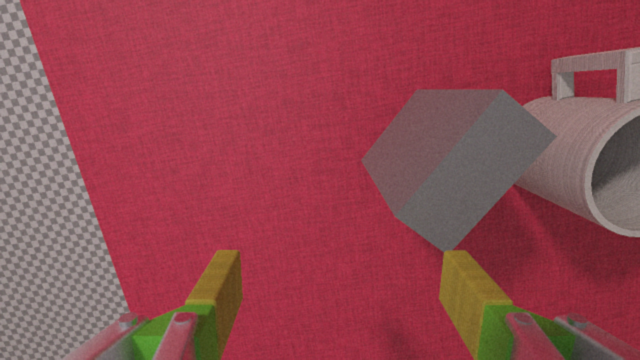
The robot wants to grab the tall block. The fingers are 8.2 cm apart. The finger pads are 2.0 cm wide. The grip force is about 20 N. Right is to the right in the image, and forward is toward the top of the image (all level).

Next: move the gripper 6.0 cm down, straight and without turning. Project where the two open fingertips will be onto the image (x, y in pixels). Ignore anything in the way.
(264, 220) and (405, 221)

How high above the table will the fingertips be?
8.6 cm

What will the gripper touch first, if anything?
The tall block
